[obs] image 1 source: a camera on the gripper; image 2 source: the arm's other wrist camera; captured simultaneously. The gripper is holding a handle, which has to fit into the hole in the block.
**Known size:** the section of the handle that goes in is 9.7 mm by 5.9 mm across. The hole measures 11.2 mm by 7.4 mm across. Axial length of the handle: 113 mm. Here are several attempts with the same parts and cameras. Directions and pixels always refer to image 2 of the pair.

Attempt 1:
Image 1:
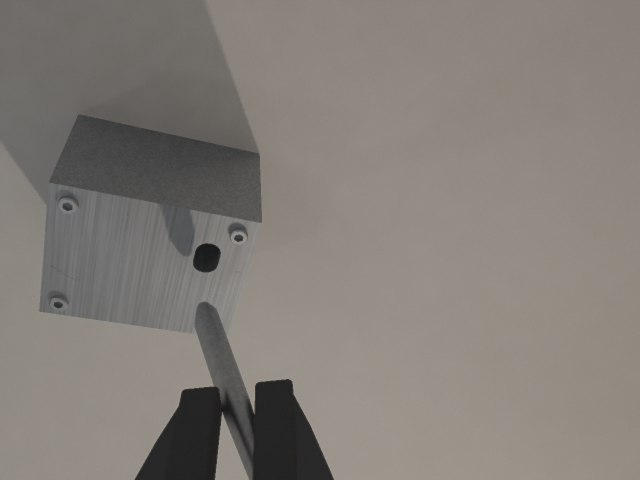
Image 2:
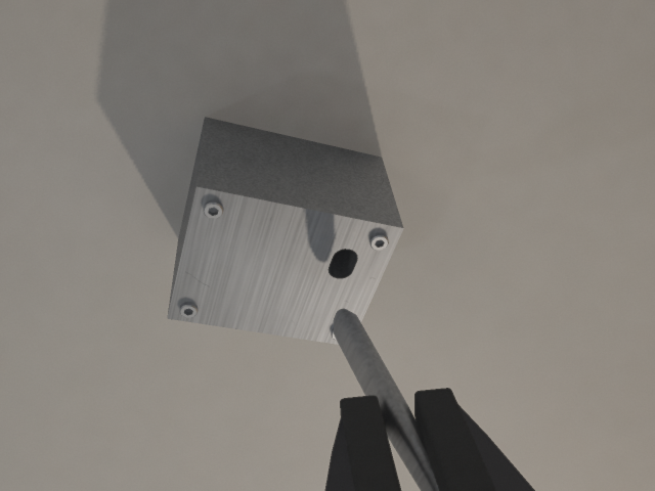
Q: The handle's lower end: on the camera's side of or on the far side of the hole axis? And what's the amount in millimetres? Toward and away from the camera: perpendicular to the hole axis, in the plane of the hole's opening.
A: Far side, 9.9 mm
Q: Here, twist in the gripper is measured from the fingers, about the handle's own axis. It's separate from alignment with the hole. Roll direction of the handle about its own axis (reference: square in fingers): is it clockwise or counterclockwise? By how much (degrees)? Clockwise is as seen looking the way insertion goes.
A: Clockwise, 19.7°
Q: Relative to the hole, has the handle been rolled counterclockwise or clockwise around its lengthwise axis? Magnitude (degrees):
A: Counterclockwise, 0.3°
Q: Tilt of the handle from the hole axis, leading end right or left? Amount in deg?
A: Left, 15.5°
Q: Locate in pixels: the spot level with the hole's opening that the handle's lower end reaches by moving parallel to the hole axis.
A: [336, 291]
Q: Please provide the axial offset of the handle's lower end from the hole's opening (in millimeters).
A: 10.6 mm

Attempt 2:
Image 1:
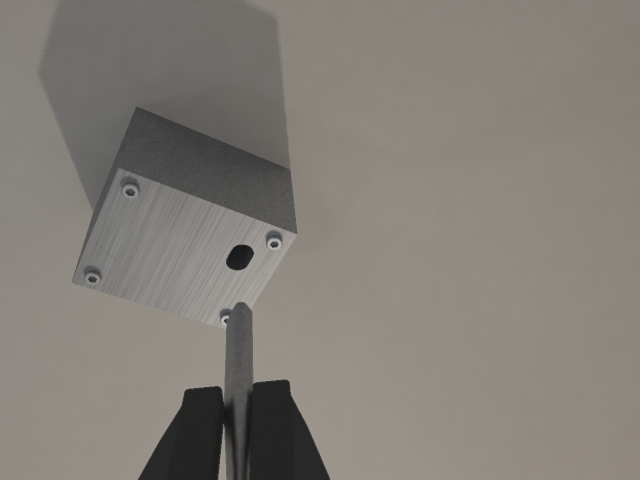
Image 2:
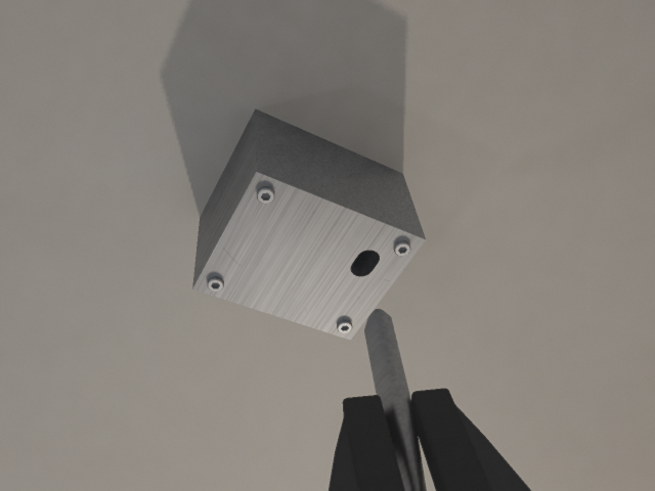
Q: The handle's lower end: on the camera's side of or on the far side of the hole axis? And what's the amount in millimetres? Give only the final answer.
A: Far side, 0.4 mm
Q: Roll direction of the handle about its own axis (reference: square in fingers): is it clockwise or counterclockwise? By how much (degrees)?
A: Clockwise, 30.8°
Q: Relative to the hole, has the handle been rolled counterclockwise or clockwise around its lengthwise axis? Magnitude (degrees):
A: 0.0°
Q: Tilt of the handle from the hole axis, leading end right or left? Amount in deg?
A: Right, 0.1°
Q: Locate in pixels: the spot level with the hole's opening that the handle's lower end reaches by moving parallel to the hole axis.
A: [364, 264]
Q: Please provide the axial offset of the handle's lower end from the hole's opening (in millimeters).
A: 23.4 mm
